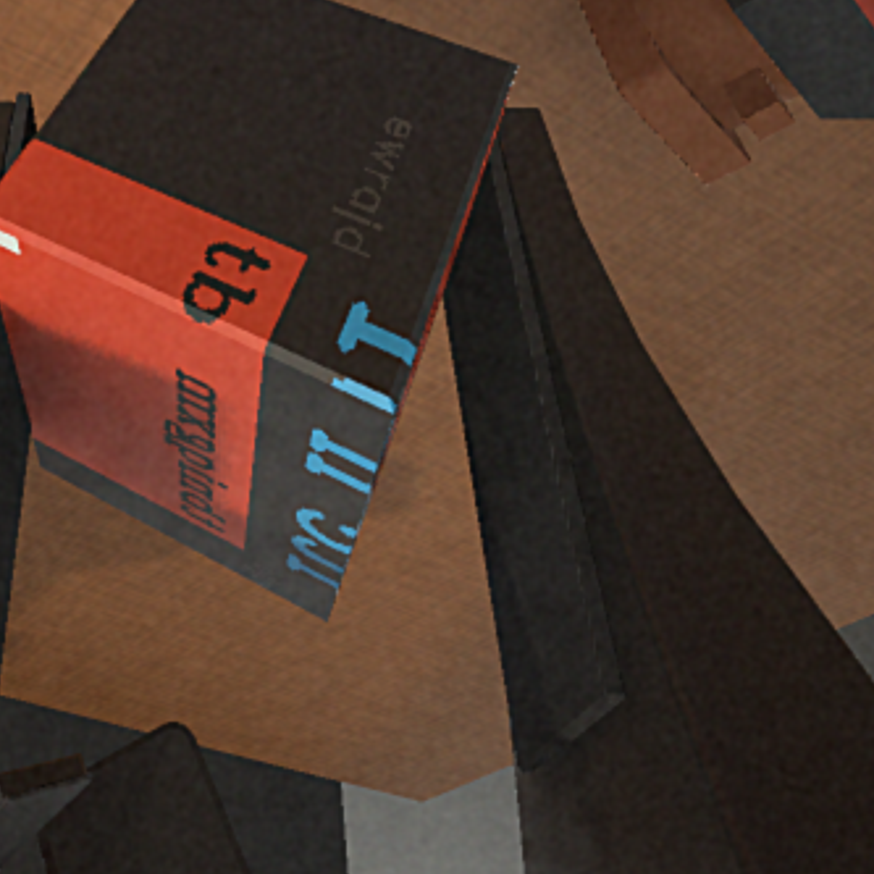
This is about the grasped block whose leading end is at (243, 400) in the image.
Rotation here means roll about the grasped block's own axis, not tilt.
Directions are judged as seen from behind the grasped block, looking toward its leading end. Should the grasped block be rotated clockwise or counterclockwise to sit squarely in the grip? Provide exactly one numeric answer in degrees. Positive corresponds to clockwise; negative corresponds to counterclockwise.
-25

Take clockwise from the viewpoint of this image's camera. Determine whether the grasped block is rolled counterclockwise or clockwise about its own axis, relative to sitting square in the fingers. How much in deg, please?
clockwise, 25°
